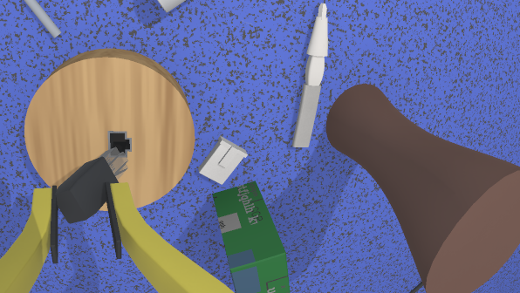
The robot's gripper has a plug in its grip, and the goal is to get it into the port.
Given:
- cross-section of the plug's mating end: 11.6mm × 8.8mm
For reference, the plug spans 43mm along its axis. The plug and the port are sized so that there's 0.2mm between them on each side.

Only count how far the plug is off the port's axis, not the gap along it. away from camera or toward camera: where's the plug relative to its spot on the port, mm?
away from camera, 6 mm

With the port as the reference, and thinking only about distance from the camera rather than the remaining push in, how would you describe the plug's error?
Further from the camera than the target

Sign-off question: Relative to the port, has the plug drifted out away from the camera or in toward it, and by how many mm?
Out away from the camera, 6 mm

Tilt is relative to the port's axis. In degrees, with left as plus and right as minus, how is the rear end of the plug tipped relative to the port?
+20°

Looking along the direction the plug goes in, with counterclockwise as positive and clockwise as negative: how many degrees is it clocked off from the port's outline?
30°
